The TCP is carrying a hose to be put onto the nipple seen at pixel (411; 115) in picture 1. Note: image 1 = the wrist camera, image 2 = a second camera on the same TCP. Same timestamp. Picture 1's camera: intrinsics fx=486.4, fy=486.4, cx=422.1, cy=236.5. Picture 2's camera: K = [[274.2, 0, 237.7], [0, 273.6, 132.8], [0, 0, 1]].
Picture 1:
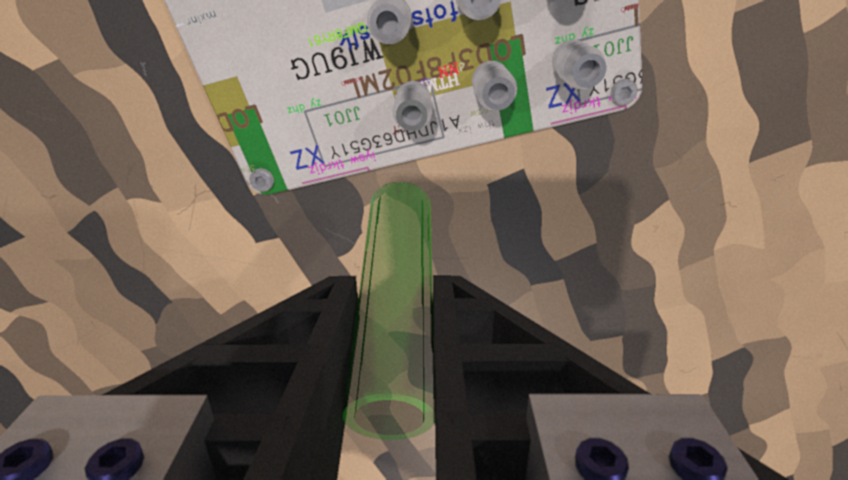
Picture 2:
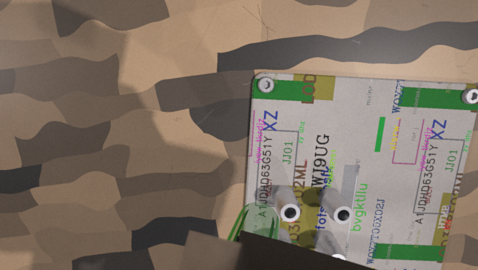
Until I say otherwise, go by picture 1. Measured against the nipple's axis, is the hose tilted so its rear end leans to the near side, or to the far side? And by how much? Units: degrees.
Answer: far side, 13°
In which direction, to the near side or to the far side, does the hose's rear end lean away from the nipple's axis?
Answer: far side
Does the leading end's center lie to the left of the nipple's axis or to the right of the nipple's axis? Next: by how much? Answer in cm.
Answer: 0.0 cm
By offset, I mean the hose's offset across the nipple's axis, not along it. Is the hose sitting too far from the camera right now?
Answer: Yes
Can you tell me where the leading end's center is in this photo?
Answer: (400, 205)
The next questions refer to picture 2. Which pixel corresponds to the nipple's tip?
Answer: (290, 212)
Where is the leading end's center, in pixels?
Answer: (258, 221)
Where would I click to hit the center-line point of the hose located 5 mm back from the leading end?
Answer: (256, 228)
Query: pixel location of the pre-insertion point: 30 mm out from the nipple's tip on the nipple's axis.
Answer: (310, 261)
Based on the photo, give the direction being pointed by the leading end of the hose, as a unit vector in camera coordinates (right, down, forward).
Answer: [0.21, -0.14, 0.97]
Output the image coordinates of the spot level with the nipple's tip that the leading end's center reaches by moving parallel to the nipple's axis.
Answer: (254, 197)
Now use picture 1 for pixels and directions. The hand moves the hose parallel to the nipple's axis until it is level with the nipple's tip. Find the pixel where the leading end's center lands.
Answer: (403, 175)
